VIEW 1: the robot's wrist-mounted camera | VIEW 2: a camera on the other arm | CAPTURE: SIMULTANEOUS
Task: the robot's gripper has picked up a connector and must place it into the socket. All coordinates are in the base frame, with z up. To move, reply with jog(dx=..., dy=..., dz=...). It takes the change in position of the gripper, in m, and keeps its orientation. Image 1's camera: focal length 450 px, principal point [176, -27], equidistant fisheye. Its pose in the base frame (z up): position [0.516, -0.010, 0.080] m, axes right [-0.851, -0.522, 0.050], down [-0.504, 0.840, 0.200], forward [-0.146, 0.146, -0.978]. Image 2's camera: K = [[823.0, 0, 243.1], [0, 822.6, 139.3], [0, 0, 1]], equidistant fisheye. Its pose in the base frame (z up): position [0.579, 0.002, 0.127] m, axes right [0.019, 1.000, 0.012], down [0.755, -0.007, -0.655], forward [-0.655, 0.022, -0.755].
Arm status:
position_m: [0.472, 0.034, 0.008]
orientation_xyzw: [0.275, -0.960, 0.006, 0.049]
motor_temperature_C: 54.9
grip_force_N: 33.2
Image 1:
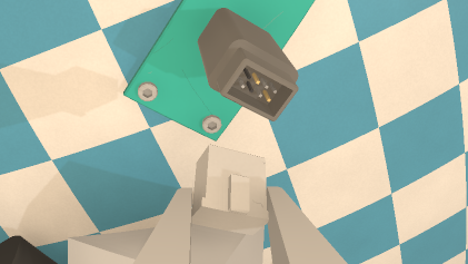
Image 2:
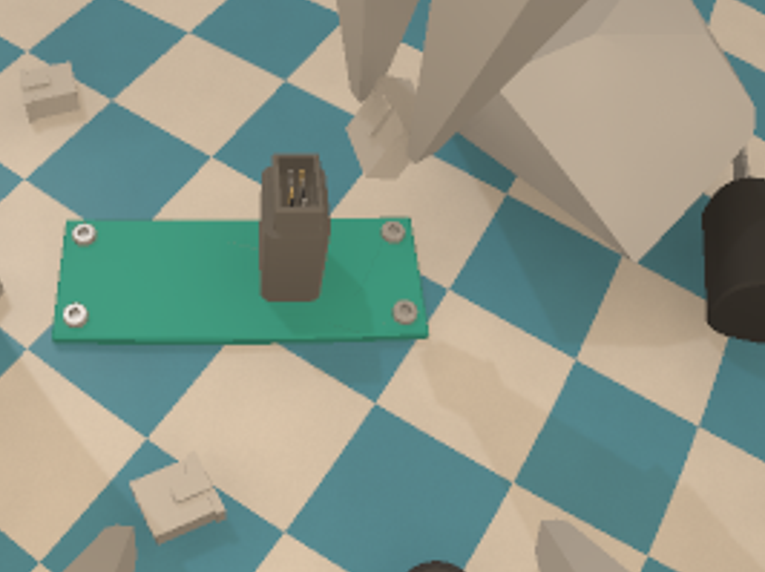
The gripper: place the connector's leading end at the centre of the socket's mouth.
jog(dx=0.000, dy=-0.014, dz=-0.009)
